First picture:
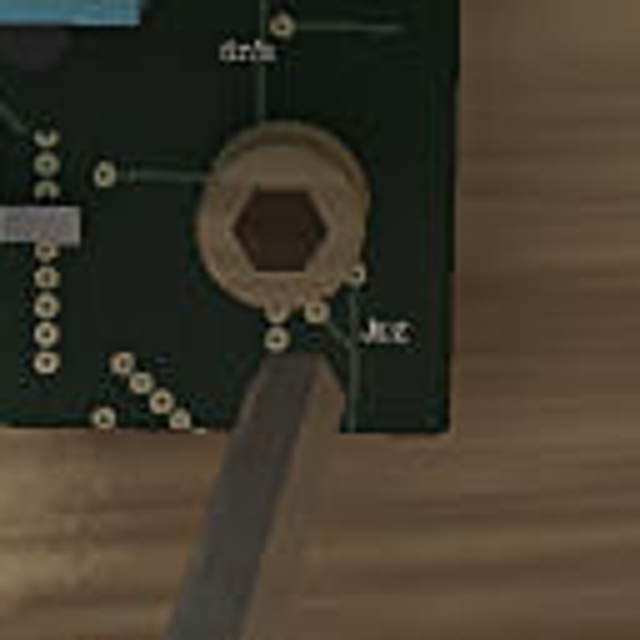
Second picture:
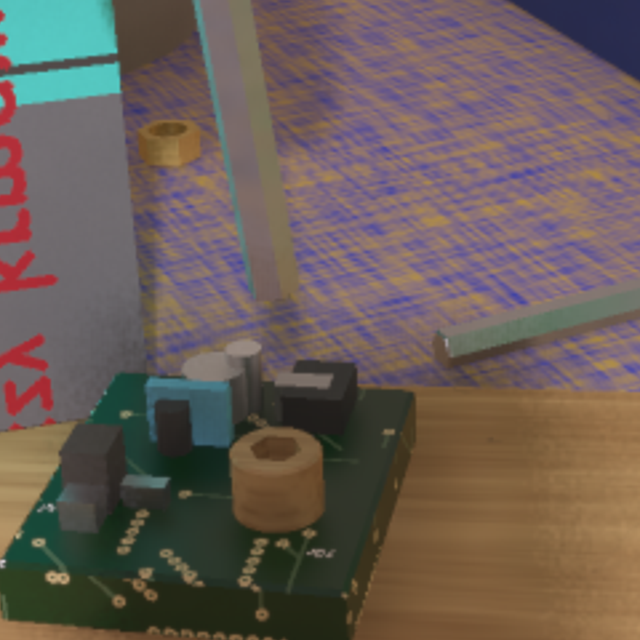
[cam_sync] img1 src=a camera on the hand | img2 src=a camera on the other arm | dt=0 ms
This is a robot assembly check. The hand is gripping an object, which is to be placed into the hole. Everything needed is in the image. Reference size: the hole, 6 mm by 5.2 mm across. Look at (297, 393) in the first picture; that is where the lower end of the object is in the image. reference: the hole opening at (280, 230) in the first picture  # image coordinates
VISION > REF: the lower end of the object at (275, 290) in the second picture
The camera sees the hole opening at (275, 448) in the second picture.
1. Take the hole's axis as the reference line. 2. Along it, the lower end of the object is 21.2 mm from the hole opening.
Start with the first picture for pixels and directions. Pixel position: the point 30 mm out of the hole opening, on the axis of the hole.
(253, 370)

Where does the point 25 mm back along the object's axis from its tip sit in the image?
(233, 603)

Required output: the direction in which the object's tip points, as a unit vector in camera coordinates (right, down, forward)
[0.04, -0.30, 0.95]

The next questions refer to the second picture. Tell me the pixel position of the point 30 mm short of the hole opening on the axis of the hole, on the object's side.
(260, 196)

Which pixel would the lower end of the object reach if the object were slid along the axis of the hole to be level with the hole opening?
(285, 467)

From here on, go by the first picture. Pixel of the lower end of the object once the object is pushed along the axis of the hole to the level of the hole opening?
(311, 292)

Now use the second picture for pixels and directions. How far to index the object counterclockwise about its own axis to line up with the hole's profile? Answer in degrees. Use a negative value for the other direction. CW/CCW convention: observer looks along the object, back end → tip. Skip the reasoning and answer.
0

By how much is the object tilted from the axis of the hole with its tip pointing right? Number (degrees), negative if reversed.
6

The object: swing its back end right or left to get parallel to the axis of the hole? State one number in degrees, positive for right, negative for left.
6

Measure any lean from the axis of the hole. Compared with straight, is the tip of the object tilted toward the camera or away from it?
The tip is tilted 6° away from the camera.

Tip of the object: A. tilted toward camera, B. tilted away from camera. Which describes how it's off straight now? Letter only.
B

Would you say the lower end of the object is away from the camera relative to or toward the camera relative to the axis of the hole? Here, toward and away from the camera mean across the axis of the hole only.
Toward

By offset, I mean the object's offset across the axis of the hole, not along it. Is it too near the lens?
Yes

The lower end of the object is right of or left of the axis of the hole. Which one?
Right
